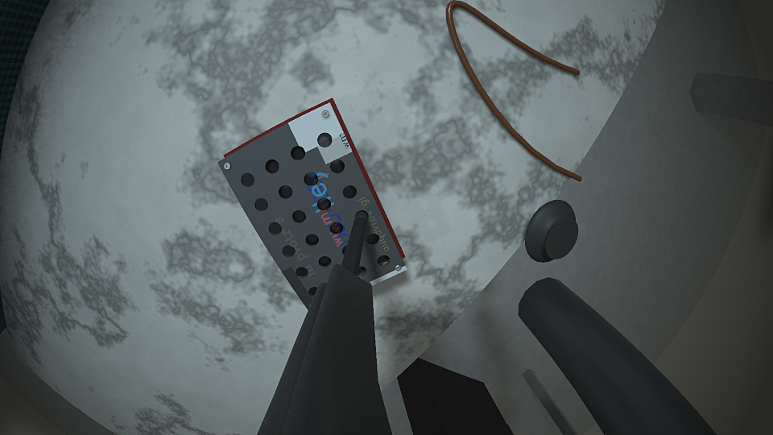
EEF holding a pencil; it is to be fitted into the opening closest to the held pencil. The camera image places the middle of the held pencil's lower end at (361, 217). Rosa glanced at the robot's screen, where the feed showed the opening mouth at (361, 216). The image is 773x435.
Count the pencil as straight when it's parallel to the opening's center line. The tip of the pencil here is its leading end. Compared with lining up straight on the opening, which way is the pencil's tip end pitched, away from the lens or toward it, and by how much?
Away from the lens, 3°
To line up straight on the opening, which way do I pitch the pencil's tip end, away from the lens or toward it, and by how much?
Toward the lens, 3°
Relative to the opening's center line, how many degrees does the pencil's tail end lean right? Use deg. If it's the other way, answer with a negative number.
-10
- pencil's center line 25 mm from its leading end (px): (358, 231)
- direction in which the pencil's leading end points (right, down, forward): [0.00, -0.33, 0.94]
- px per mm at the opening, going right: 1.5
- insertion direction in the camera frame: [-0.17, -0.33, 0.93]
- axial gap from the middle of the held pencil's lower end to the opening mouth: 7.2 mm
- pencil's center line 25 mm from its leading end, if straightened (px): (365, 231)
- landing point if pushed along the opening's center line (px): (360, 213)
